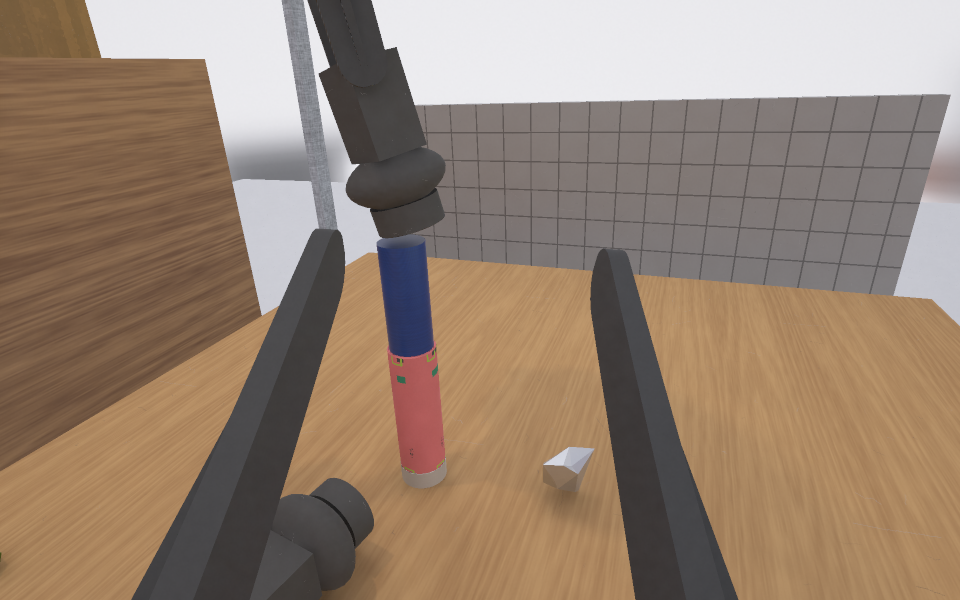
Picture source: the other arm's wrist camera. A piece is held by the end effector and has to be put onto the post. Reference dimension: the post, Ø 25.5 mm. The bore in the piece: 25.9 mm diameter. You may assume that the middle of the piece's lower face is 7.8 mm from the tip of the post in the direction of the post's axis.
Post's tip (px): (400,241)
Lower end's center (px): (412,225)
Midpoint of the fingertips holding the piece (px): (364,88)
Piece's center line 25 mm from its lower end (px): (396,178)
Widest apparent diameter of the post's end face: 49 px
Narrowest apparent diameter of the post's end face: 14 px
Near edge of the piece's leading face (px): (413,233)
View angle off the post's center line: 73 deg
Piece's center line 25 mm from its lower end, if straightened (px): (407,177)
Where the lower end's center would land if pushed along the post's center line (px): (413,239)
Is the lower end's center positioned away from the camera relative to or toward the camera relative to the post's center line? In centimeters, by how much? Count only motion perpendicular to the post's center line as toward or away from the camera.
0.11 cm away
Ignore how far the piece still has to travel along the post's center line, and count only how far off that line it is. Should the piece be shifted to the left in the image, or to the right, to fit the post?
It should be shifted to the left.
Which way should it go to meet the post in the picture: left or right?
Left
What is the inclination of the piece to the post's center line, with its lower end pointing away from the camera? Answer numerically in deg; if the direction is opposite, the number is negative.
-3
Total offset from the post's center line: 0.68 cm
